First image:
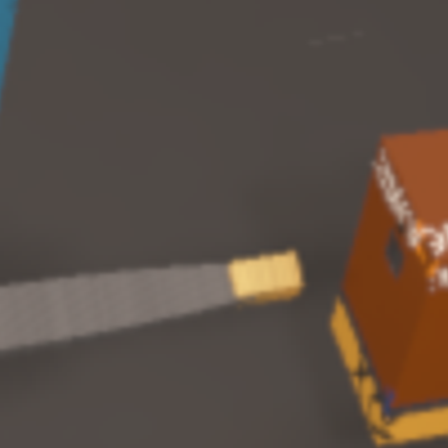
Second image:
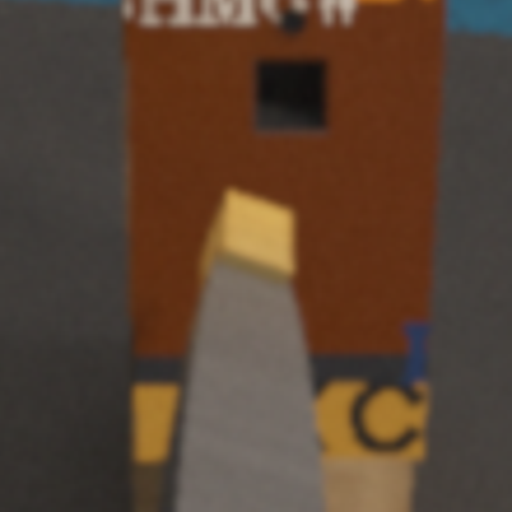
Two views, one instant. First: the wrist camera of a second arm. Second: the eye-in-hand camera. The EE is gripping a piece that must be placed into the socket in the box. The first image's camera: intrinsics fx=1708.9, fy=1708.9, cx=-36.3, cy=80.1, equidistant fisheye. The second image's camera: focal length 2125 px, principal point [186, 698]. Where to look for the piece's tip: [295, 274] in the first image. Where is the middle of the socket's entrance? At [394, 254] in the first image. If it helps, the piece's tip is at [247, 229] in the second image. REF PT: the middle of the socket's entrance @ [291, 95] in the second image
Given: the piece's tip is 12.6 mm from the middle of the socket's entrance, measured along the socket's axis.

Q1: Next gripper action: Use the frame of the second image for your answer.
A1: Tilt the piece's rear end 4.8 degrees toward the viewer, pivoting on its tip. Roll it 20.7 degrees anticlockwise, as seen from its rear end. Shift the piece 4 mm to the right and 5 mm toward the viewer. Then push it straight in.
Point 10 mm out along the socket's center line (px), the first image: [327, 263]
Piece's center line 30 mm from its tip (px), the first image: [86, 309]
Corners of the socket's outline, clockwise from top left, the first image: [392, 228], [404, 256], [396, 281], [384, 253]
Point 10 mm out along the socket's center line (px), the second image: [295, 138]
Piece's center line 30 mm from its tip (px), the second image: [242, 449]
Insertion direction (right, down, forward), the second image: [0.01, -0.54, 0.84]
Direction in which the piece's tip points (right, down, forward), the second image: [0.03, -0.61, 0.79]
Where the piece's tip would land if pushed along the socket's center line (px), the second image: [245, 170]
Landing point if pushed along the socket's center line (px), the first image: [379, 263]
